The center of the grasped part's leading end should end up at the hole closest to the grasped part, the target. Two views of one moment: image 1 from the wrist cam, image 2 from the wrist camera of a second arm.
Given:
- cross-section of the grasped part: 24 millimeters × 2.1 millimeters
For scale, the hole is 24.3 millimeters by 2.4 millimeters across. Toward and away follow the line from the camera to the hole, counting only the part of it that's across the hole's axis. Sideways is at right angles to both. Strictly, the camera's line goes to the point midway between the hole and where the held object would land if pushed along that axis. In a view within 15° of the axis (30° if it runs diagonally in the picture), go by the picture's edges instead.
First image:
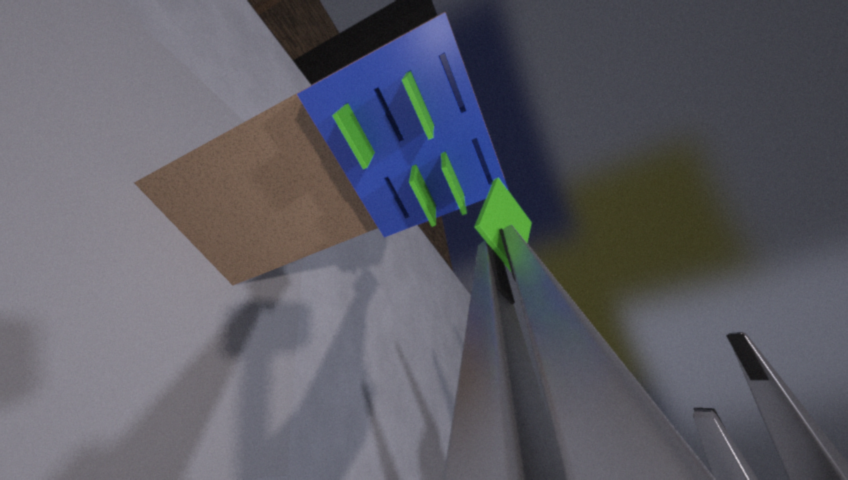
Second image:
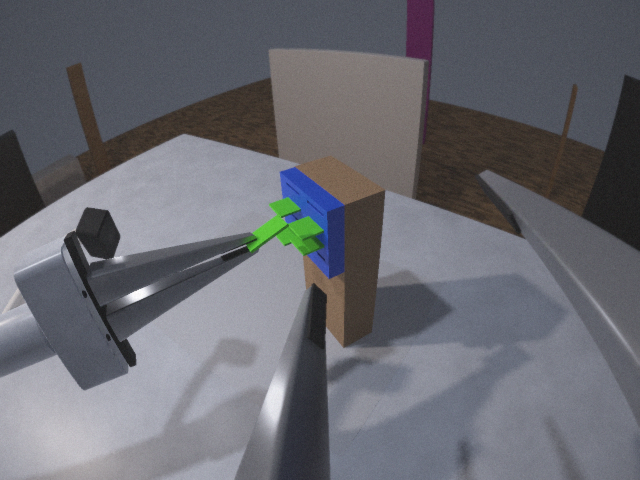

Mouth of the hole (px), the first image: (483, 162)
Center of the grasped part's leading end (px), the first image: (513, 201)
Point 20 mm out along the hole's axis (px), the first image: (488, 179)
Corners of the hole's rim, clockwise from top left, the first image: (471, 140), (476, 138), (493, 184), (489, 186)
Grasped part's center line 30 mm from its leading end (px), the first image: (499, 248)
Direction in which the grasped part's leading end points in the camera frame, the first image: [0.34, -0.61, 0.71]
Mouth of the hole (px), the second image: (314, 208)
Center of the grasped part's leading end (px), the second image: (283, 220)
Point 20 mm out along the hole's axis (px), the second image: (292, 216)
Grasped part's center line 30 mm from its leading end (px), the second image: (249, 244)
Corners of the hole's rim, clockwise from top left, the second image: (307, 200), (323, 214), (323, 217), (307, 202)
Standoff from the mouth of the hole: 31 mm
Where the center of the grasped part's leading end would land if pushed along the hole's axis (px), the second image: (320, 206)
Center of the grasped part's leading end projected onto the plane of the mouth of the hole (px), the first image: (501, 172)
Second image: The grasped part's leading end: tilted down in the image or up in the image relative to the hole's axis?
Up
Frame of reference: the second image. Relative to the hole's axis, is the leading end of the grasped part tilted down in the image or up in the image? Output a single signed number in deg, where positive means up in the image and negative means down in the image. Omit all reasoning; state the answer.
15
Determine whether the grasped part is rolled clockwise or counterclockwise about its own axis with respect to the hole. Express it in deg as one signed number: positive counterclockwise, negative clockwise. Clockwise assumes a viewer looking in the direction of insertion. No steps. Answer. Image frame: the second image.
16
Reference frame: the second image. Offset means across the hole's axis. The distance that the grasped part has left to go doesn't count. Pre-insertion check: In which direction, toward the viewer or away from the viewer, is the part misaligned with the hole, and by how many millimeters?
Toward the viewer, 10 mm
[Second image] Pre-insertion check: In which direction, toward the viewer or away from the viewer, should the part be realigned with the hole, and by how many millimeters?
Away from the viewer, 10 mm
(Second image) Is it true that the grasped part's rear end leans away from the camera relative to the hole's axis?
Yes
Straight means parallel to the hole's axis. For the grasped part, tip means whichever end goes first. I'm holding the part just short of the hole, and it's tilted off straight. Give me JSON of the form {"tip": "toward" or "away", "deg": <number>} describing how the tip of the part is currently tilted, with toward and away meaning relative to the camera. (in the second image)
{"tip": "toward", "deg": 13}
